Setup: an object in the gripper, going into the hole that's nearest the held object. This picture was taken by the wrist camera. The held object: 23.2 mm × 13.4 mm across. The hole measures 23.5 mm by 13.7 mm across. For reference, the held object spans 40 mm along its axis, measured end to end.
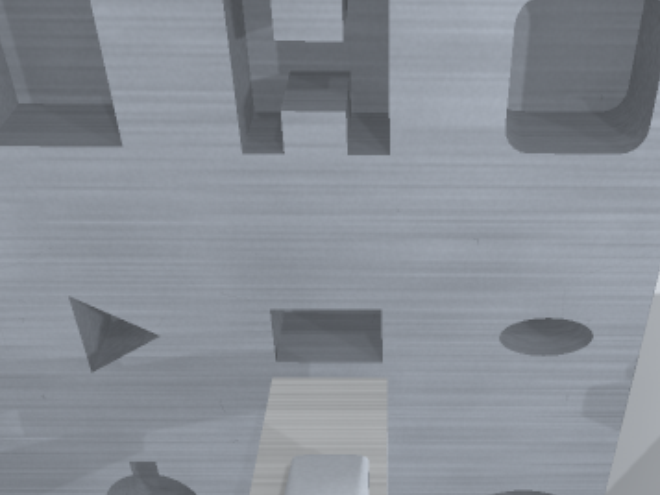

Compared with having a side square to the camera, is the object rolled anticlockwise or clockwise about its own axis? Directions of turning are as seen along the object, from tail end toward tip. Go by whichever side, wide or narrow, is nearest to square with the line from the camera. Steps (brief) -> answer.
Across its tip, its midline runs from (281, 401) to (381, 402)
Square to the camera, that would run from (281, 396) to (381, 407)
So it's rolled about 7° anticlockwise
Final answer: Anticlockwise
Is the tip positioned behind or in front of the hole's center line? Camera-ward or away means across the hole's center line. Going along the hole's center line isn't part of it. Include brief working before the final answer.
Tip at (331, 402), hole at (327, 336)
Gap along the axis ≈ 15.0 mm
Pushed straight in, it lands at (335, 359)
Its miss has a component of 21.7 px away from the viewer
Scale that way ≈ 3.77 px/mm
Offset = 21.7 / 3.77 = 5.8 mm
Final answer: Behind
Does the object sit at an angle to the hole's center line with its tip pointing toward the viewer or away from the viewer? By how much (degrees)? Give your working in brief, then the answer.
Tip at (331, 402)
10 mm back along its center line: (329, 430)
If it were straight, that would be at (329, 433)
The difference has a component of 3.2 px toward the viewer
At about 3.78 px/mm, that's 3.2 / 3.78 = 0.8 mm
Its tail end leans asin(0.8 / 10) = 5° that way, so its tip points away from the viewer
Final answer: Away, 5 deg
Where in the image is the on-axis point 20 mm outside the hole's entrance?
(322, 394)
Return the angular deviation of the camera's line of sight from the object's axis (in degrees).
34 deg
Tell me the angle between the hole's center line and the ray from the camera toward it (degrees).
35 deg
